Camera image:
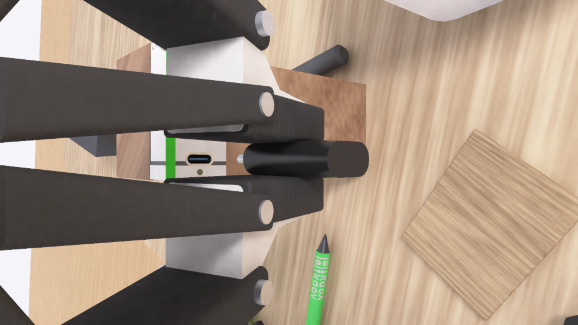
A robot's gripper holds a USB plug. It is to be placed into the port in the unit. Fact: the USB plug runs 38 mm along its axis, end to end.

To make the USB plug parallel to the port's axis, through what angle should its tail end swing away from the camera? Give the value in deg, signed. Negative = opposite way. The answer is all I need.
1
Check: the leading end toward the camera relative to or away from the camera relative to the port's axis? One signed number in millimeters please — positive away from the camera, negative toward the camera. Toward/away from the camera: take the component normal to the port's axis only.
0.0
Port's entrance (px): [199, 159]
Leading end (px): [249, 159]
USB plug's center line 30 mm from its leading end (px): [323, 159]
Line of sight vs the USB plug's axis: 34°
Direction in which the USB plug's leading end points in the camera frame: [-0.64, -0.01, 0.77]
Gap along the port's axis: 28.6 mm
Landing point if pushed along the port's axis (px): [199, 159]
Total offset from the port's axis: 0.0 mm
